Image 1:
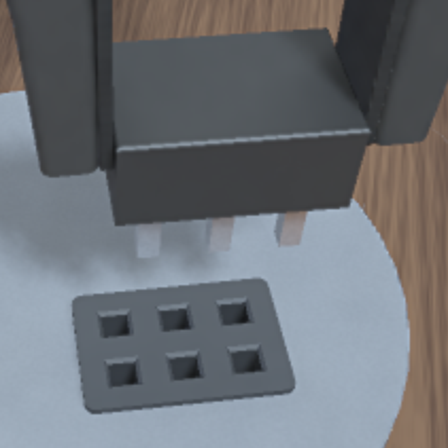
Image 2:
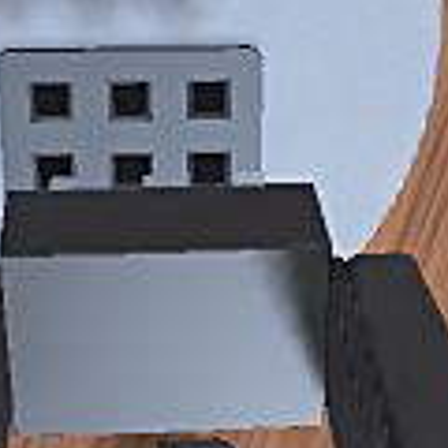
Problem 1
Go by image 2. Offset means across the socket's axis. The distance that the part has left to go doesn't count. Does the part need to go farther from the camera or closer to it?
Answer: Farther from the camera, by 1.6 mm.
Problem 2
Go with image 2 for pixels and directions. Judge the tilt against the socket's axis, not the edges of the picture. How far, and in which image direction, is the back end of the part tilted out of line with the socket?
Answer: 2° to the right
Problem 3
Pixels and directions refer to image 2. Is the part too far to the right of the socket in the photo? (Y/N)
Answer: Y
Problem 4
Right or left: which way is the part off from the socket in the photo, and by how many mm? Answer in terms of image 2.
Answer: Right, 4.1 mm
